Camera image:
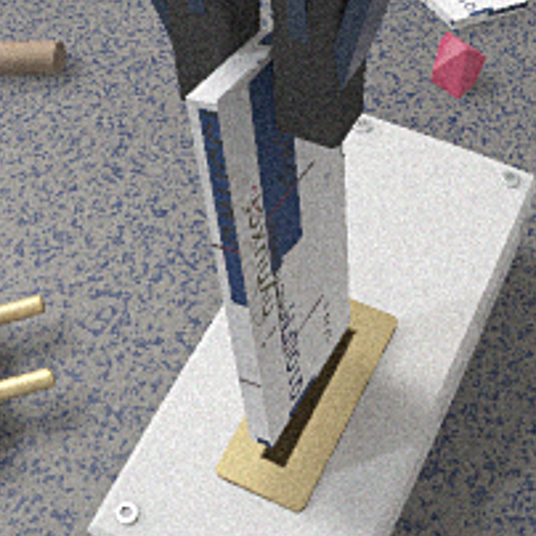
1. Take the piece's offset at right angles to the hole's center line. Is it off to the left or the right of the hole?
left

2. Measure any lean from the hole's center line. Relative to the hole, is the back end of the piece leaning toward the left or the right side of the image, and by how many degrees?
Toward the left side, 3 degrees

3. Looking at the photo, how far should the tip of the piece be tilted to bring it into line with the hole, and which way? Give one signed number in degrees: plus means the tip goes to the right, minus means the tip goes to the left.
-3°

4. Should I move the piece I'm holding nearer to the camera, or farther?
I should move it farther.

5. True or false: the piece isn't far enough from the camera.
True

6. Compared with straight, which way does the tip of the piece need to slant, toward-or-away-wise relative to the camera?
Away from the camera

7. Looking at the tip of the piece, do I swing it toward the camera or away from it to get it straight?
Away
